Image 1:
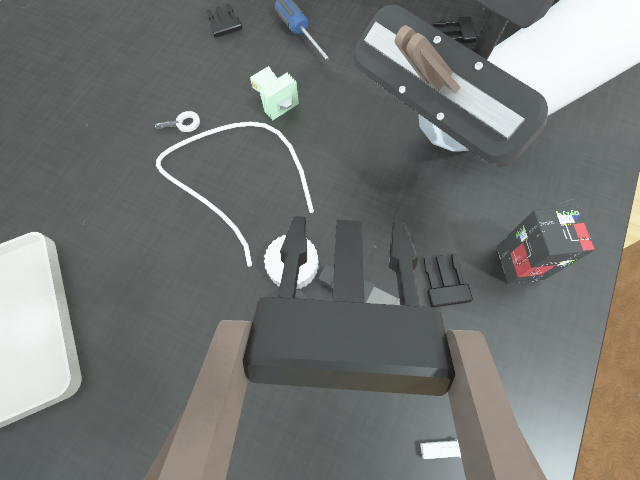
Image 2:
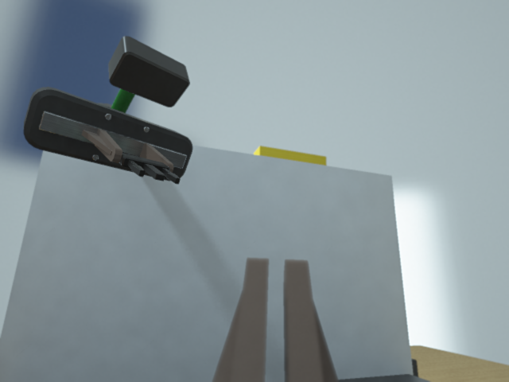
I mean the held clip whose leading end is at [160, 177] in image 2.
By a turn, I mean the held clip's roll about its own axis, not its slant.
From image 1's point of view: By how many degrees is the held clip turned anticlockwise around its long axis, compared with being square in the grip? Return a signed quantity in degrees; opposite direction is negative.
-2

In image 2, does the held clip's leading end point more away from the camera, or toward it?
toward
